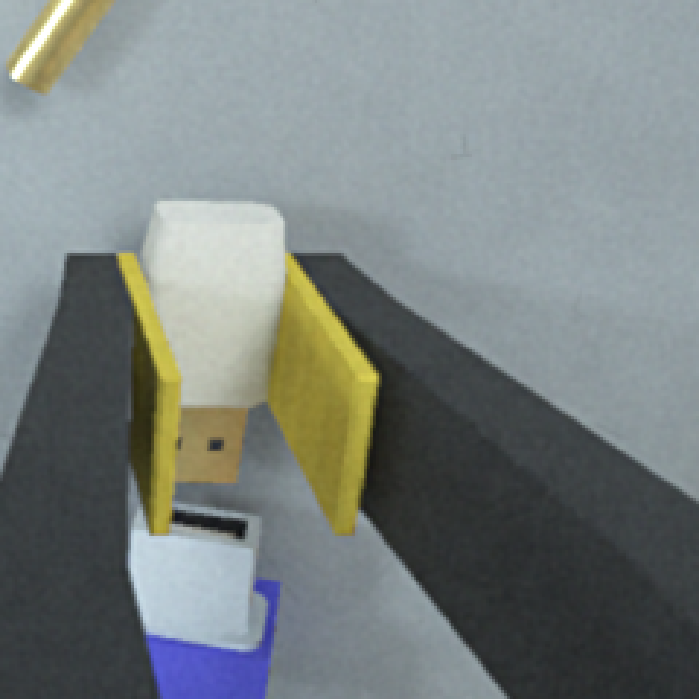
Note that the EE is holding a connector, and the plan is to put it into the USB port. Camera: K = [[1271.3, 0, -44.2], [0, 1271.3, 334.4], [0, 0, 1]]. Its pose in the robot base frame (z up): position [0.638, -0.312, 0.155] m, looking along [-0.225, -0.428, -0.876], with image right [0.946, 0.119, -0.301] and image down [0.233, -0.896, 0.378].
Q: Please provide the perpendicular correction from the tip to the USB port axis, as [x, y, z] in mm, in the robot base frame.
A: [1.9, 0.2, -0.1]
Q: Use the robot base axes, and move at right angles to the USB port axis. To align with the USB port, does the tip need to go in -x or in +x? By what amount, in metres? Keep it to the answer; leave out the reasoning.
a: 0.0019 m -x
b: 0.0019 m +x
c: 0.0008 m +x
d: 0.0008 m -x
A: b
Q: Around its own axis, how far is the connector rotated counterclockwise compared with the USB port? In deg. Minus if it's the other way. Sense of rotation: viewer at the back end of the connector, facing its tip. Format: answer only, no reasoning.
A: 18
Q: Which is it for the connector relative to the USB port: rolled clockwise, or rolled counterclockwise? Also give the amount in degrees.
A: counterclockwise, 18 degrees
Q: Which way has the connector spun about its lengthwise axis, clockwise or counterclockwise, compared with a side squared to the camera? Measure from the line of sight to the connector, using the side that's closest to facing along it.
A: counterclockwise
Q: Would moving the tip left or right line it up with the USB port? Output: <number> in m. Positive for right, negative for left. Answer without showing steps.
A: 0.0019
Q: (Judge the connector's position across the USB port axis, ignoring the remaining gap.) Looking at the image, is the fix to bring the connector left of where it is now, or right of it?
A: The fix is to bring it right.
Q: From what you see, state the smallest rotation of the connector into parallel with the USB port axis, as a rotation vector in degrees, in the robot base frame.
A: [0, 0, 2]
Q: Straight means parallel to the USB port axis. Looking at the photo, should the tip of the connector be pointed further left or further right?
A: It should be pointed further right.
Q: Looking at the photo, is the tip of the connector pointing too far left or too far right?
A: It's pointing too far left.
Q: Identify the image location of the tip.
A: (186, 474)
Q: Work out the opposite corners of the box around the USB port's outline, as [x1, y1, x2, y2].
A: [145, 504, 248, 540]
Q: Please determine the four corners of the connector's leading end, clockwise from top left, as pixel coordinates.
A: (137, 464), (230, 466), (237, 485), (141, 482)
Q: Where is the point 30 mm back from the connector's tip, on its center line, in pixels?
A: (213, 253)
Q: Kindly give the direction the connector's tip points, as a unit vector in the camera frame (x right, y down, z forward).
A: [-0.03, 0.91, 0.41]
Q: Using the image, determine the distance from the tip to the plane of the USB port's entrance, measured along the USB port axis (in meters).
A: 0.0068 m
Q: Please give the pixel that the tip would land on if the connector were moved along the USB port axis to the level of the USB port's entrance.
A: (182, 520)
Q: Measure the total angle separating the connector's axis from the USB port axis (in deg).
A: 2 degrees
